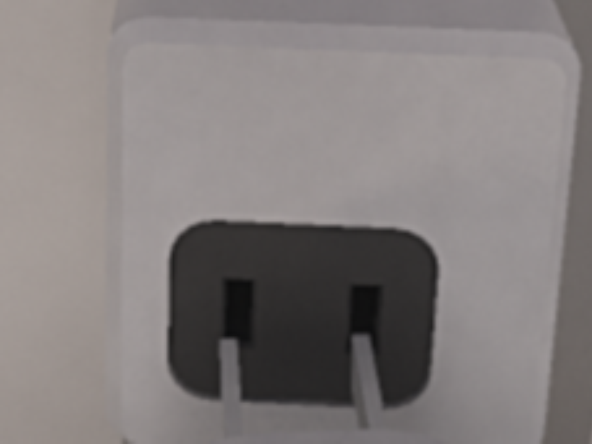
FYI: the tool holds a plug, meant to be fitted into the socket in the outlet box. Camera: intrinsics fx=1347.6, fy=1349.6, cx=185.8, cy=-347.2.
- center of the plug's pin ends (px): (294, 361)
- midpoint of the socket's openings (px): (301, 316)
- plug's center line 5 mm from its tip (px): (299, 402)
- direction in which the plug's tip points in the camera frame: [-0.01, -0.25, 0.97]
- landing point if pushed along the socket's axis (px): (292, 315)
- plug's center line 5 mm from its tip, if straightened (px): (295, 402)
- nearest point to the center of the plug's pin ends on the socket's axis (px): (303, 362)
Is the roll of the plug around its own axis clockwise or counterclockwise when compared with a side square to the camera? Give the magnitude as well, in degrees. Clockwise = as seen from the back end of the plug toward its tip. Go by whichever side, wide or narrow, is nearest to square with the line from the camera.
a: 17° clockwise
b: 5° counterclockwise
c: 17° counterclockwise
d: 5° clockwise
d
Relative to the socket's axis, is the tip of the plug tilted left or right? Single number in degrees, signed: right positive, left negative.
-3
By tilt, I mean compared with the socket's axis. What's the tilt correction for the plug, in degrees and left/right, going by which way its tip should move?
3° right
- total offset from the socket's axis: 0.9 mm
